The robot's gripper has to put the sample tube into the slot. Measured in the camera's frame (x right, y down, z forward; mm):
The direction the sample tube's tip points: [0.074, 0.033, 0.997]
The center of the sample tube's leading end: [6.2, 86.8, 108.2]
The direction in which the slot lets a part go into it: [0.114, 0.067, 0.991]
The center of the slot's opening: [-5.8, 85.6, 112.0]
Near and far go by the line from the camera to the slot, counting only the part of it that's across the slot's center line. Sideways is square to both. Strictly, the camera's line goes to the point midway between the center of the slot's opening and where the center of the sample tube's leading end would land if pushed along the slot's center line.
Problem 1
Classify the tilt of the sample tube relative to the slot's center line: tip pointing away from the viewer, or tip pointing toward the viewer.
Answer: toward

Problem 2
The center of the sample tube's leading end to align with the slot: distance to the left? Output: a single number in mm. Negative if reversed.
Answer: 12

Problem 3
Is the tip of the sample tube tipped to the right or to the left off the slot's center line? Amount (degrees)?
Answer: left, 3°
